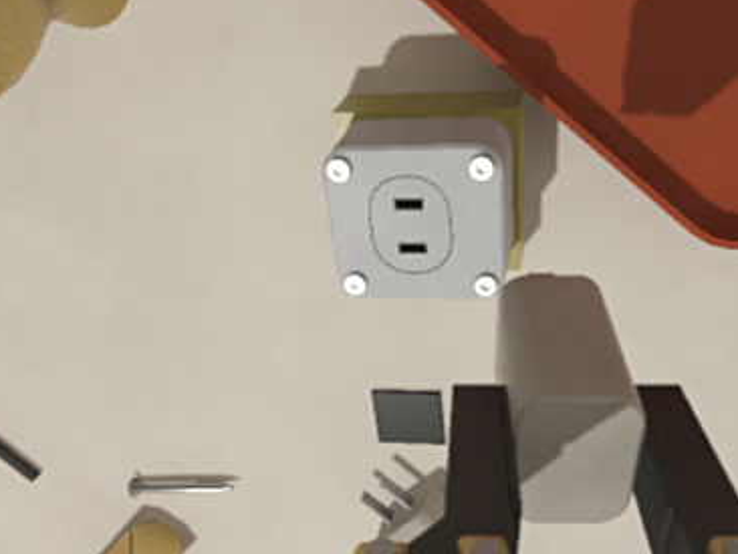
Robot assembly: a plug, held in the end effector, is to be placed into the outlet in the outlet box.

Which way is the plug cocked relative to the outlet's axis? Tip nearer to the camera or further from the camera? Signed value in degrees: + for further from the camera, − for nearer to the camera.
3
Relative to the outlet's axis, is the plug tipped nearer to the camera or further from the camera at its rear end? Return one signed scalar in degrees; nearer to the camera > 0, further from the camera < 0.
3
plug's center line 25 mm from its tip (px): (550, 353)
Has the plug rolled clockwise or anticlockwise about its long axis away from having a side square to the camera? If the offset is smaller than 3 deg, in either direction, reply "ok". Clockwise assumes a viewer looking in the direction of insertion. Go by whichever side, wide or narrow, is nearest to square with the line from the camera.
clockwise
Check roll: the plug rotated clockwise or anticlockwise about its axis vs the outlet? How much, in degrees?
4 deg clockwise
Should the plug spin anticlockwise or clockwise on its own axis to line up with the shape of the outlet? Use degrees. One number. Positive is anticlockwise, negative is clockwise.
4
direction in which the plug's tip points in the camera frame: [0.00, -0.61, 0.79]
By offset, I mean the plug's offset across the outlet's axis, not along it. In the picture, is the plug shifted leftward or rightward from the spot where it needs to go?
It's shifted rightward.
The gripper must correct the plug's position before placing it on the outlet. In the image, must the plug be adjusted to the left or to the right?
To the left
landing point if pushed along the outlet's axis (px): (545, 246)
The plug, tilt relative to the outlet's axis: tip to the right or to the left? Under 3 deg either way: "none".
left
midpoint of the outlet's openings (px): (410, 226)
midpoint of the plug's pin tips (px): (538, 299)
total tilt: 10 deg
